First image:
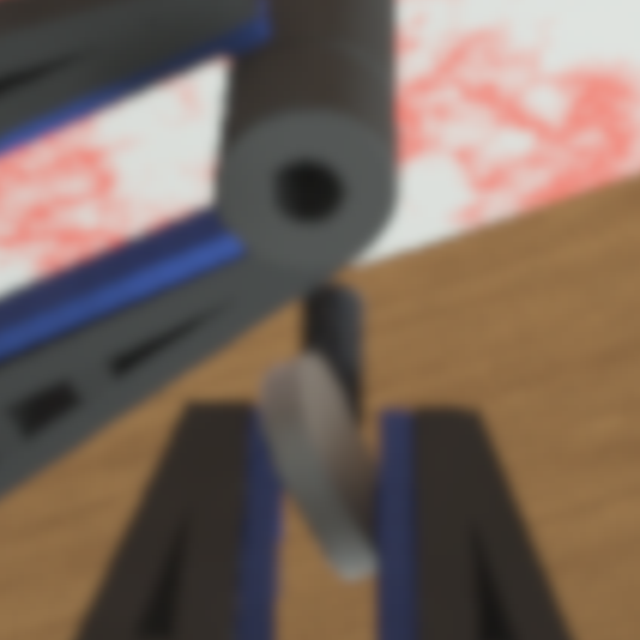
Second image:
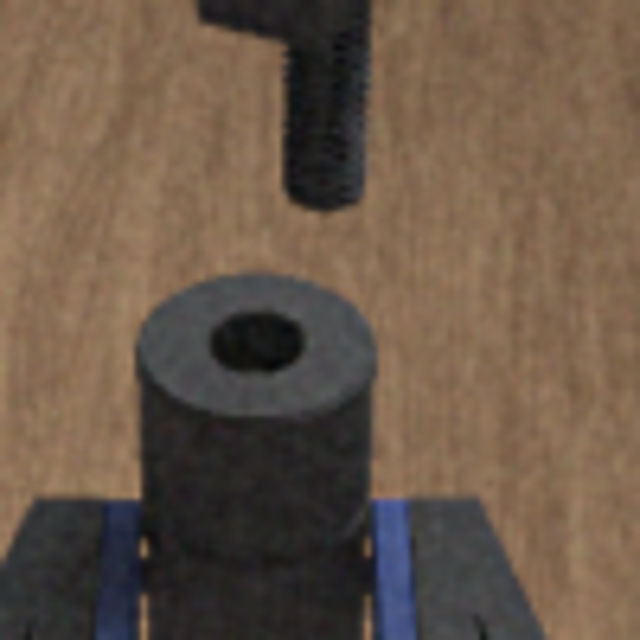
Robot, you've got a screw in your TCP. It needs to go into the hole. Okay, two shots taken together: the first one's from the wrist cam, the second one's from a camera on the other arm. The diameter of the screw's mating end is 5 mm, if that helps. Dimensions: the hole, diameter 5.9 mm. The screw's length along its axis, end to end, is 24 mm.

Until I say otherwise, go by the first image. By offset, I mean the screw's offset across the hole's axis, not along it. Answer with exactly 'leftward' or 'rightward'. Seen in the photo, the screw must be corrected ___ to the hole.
leftward
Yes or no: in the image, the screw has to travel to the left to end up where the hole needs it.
Yes
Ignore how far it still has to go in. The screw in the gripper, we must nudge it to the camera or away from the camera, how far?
To the camera, 3.2 mm.
